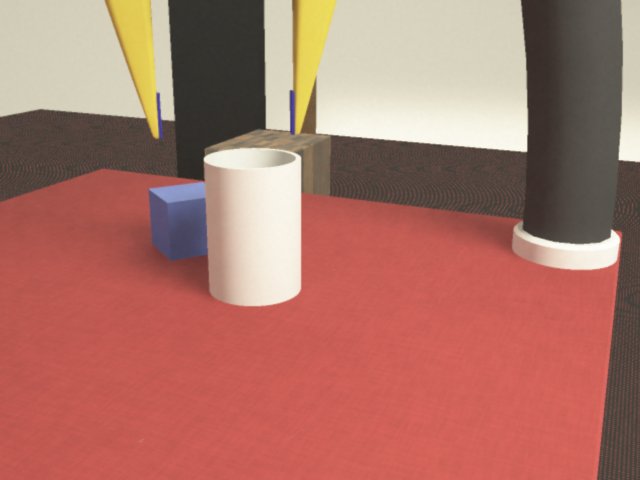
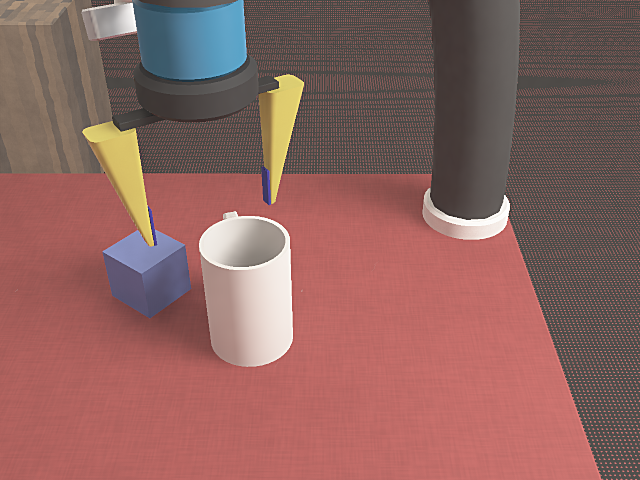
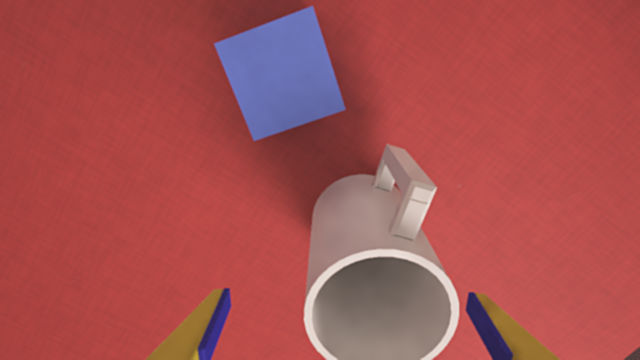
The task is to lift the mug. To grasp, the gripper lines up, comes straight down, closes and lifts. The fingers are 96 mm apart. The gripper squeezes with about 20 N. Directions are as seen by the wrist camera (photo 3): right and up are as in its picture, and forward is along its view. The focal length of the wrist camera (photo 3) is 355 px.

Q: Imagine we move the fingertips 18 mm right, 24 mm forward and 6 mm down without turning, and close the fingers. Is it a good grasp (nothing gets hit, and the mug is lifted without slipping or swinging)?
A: Yes

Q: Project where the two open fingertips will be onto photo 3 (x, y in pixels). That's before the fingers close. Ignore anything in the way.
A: (280, 292) and (482, 295)

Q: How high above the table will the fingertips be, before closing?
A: 95 mm

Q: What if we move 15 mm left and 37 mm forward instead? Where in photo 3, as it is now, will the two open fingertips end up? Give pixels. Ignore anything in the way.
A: (219, 272) and (406, 275)

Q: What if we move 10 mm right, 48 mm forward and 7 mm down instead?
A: (271, 279) and (448, 282)

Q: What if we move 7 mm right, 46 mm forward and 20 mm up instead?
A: (264, 231) and (443, 234)

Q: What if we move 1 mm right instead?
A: (233, 296) and (468, 300)
